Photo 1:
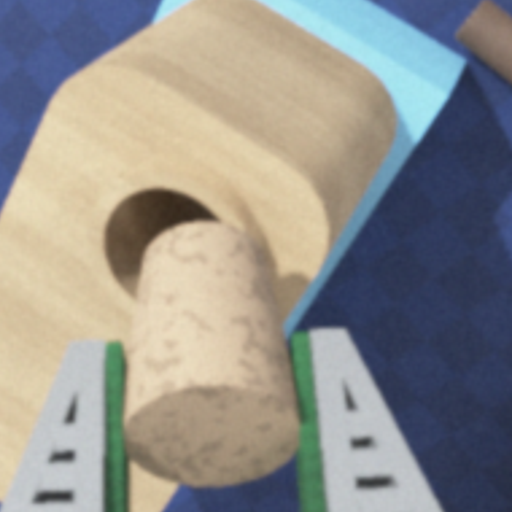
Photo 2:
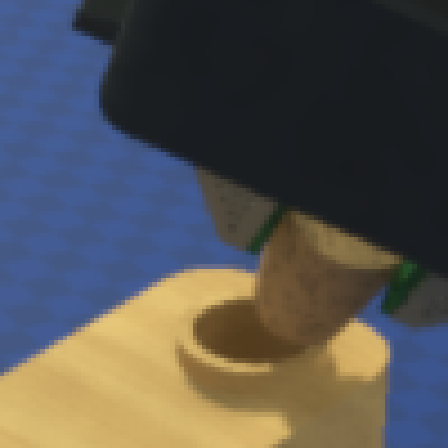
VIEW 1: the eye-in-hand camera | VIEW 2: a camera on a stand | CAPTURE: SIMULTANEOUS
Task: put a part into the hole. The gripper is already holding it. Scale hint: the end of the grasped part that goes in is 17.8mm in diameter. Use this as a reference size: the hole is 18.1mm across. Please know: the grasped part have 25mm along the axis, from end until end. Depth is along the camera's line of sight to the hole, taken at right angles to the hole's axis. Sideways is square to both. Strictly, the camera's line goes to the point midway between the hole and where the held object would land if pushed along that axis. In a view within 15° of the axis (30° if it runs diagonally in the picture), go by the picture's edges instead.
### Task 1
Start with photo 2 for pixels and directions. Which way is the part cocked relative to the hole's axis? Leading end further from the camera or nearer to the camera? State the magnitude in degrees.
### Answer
26 degrees further

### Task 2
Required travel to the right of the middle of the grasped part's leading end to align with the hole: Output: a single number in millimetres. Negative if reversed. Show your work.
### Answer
Leading end at [300, 301], hole at [252, 330]
Gap along the axis ≈ 5.0 mm
Pushed straight in, it lands at [299, 329]
Its miss has a component of 46.6 px to the right
Scale that way ≈ 6.83 px/mm
Offset = 46.6 / 6.83 = 6.8 mm
Final answer: -6.8

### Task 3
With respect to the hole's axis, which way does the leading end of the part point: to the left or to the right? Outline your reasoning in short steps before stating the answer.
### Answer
Leading end at [300, 301]
10 mm back along its center line: [322, 265]
If it were straight, that would be at [303, 242]
The difference has a component of 19.4 px to the right
At about 7.03 px/mm, that's 19.4 / 7.03 = 2.8 mm
Its tail end leans asin(2.8 / 10) = 16° that way, so its leading end points to the left
Final answer: Left
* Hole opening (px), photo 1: [168, 254]
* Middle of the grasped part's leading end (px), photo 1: [203, 264]
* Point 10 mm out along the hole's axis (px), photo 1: [137, 288]
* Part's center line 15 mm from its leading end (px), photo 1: [208, 364]
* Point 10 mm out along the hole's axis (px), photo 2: [255, 272]
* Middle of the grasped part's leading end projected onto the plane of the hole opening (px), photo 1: [217, 247]
